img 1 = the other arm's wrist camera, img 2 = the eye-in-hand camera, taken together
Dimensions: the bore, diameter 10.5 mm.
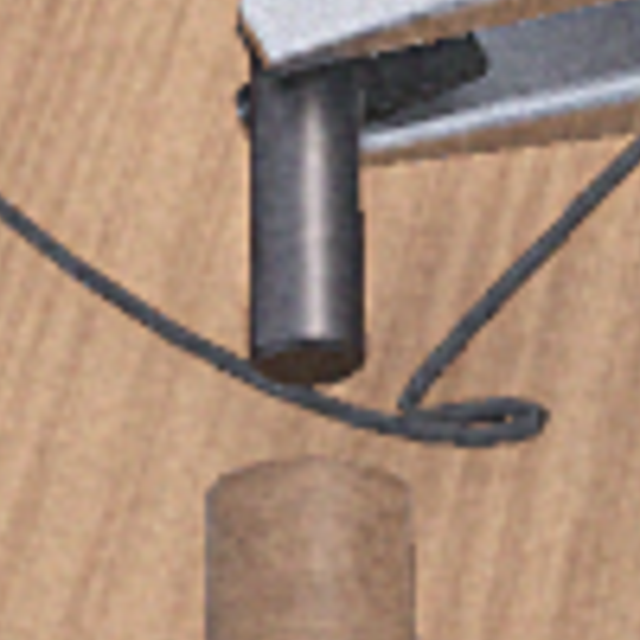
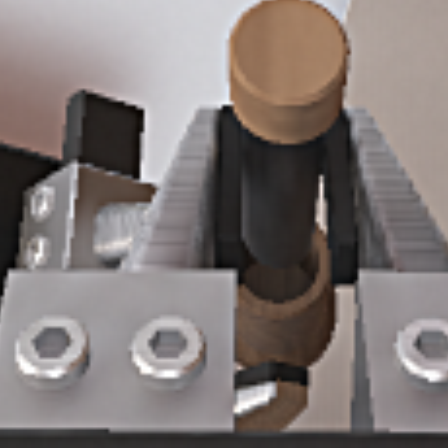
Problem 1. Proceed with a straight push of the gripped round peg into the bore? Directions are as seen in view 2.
Yes. It's lined up and straight, so push it straight in.
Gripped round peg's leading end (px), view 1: [307, 368]
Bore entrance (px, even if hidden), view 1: [309, 490]
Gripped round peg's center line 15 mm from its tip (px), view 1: [305, 177]
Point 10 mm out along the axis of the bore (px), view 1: [307, 353]
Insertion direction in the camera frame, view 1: [0.00, 0.90, -0.44]
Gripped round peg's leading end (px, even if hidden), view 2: [278, 235]
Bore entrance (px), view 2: [277, 259]
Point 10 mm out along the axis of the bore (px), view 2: [279, 231]
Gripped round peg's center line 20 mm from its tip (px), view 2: [282, 169]
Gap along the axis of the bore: 9 mm
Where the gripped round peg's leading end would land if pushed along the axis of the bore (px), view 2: [277, 259]
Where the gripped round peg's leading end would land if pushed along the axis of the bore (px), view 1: [309, 490]
